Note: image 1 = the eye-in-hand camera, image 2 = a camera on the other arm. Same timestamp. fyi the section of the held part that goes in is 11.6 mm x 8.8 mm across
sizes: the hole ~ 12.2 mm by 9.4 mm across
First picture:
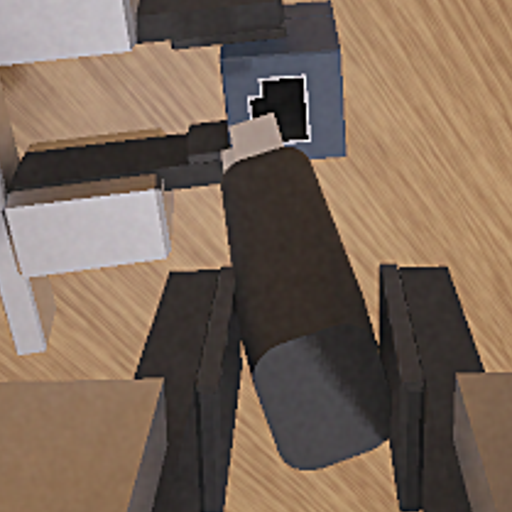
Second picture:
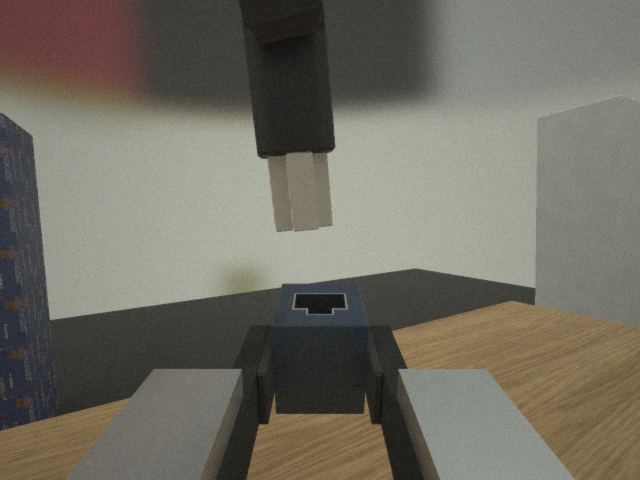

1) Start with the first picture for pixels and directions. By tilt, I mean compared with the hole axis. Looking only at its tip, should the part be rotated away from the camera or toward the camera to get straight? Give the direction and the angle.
Toward the camera, 6°
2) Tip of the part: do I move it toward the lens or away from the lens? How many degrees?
Toward the lens, 6°
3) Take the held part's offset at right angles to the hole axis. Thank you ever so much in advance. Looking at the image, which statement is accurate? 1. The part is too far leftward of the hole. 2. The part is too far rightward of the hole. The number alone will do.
1
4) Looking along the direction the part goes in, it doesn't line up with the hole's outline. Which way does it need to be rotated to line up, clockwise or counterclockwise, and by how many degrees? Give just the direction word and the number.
clockwise 11
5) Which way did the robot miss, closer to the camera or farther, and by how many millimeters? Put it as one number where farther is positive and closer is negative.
-3.3 mm
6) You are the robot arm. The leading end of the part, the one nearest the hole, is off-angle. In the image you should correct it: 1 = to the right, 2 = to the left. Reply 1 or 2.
1
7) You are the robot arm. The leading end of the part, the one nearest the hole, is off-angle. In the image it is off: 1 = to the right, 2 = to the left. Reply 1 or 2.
2
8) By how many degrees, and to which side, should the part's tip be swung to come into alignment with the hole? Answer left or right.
7 degrees, right
